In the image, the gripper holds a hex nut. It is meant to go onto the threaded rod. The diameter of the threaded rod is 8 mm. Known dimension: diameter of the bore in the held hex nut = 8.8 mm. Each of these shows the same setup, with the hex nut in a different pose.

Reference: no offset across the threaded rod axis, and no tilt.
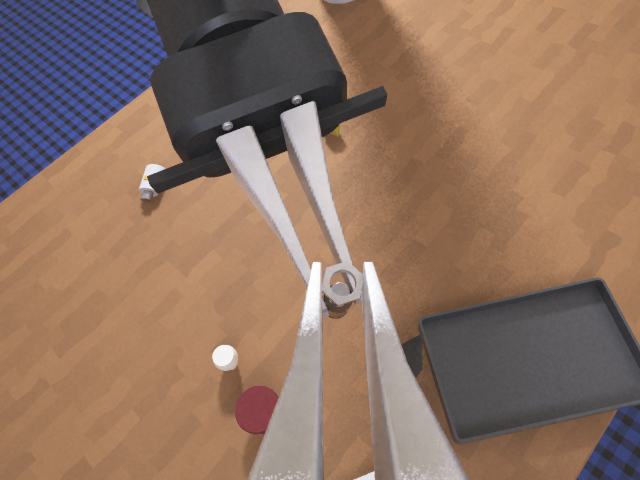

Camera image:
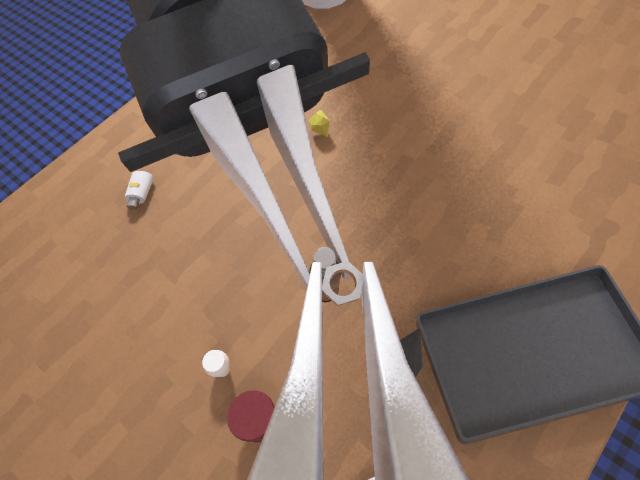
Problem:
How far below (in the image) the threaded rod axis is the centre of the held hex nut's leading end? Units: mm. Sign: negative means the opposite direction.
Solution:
11.0

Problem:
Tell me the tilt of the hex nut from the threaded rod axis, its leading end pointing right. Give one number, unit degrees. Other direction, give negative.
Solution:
-1
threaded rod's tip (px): [325, 257]

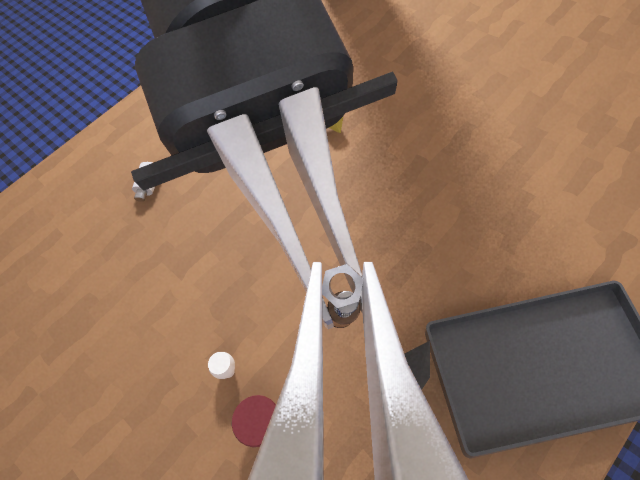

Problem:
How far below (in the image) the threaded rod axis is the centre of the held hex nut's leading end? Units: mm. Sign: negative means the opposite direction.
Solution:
-5.8

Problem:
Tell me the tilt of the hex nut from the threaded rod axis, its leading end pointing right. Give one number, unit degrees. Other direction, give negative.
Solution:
5
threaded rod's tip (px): [347, 302]

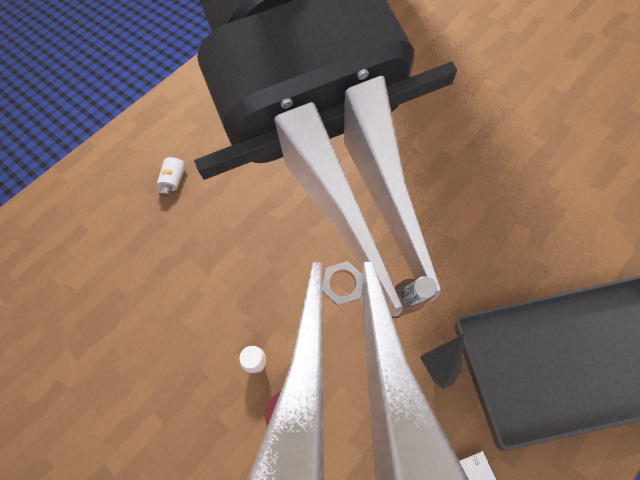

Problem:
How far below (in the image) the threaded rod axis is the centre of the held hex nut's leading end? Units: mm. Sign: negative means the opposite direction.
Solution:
-0.6

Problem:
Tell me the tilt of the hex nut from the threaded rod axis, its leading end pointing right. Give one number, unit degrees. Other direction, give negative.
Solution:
0
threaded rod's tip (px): [425, 287]

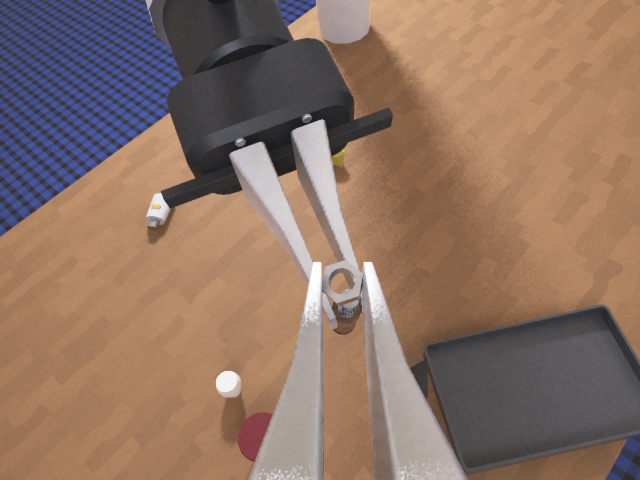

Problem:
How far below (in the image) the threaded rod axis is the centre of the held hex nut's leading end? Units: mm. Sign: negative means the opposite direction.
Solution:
0.1

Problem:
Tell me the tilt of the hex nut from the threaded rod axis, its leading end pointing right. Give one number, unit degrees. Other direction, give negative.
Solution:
6
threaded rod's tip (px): [349, 298]

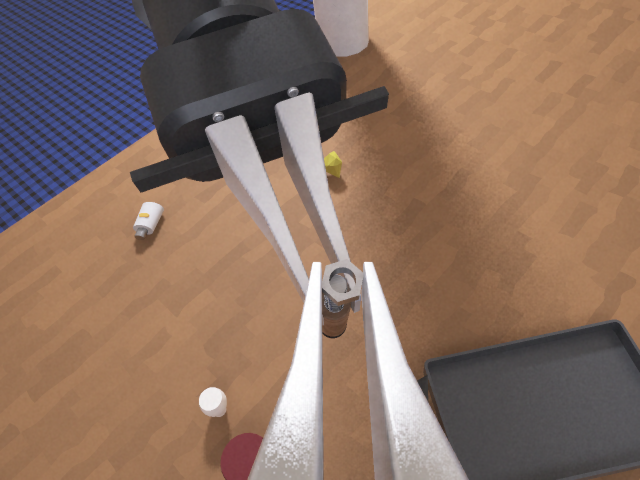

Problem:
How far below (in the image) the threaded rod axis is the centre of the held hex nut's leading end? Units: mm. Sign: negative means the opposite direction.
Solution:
0.1

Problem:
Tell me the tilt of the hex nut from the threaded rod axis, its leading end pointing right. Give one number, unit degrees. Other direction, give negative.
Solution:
1
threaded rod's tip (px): [336, 285]

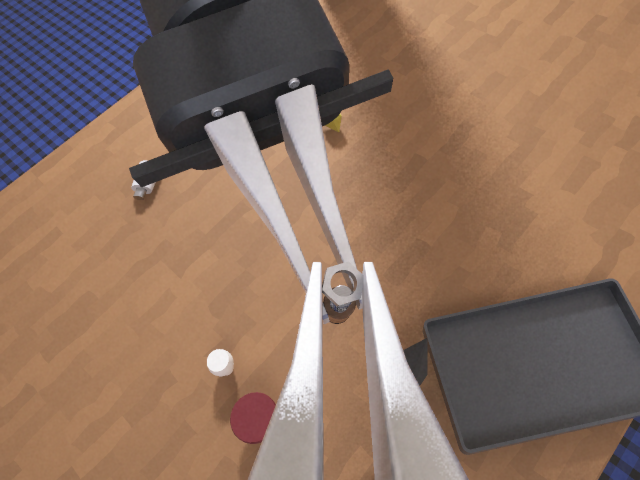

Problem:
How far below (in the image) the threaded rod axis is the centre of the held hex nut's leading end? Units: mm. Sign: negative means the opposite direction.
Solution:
-3.5

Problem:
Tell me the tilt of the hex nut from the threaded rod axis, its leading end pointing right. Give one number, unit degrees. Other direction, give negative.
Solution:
-5
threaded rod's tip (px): [342, 296]

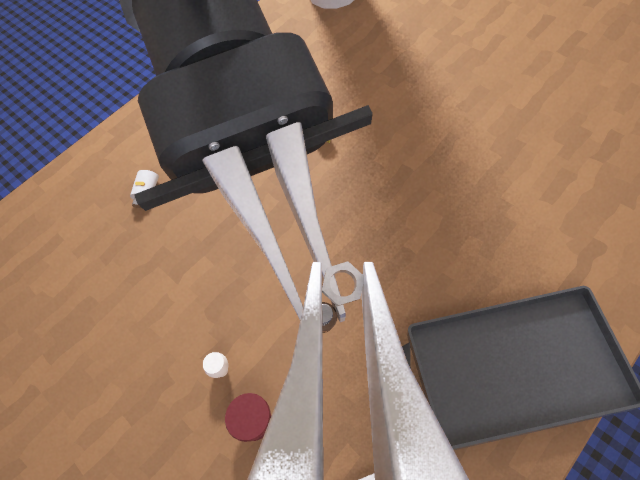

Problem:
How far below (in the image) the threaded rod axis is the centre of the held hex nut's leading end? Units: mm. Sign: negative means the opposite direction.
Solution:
-8.1

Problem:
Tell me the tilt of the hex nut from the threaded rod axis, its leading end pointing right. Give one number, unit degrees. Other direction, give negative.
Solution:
-2
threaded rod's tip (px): [323, 313]
